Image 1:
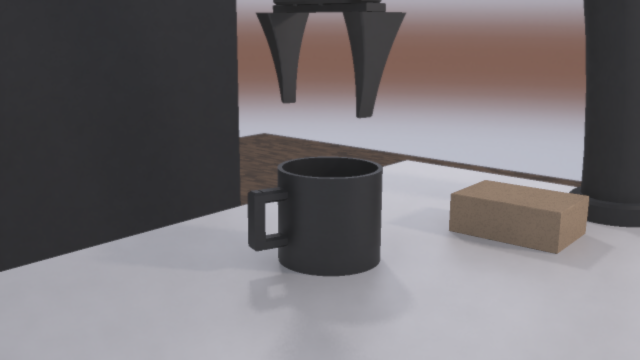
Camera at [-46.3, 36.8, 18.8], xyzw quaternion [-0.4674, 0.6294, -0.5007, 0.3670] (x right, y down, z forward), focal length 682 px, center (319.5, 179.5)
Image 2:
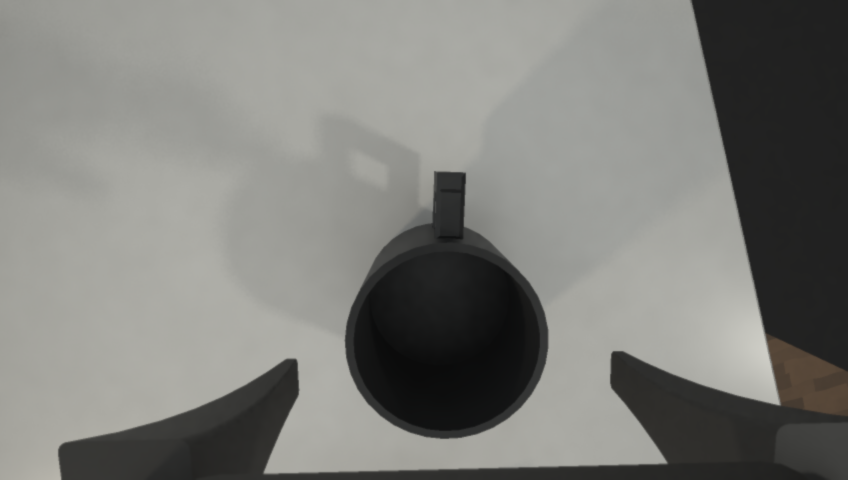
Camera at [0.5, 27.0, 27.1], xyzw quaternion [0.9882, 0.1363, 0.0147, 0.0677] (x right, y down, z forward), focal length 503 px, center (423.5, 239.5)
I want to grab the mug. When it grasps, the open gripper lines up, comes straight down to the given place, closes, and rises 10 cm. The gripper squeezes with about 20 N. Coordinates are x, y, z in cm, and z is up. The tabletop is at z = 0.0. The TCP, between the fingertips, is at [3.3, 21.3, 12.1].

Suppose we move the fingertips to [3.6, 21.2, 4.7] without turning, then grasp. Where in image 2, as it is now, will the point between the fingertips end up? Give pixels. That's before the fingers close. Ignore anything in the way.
[449, 312]

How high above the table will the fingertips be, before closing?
4.7 cm

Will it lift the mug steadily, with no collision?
Yes.

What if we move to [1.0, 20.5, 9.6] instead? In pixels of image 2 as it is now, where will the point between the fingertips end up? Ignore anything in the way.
[382, 347]

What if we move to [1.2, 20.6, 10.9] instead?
[387, 360]

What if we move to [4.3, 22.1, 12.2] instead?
[494, 356]

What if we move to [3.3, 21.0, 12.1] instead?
[452, 378]
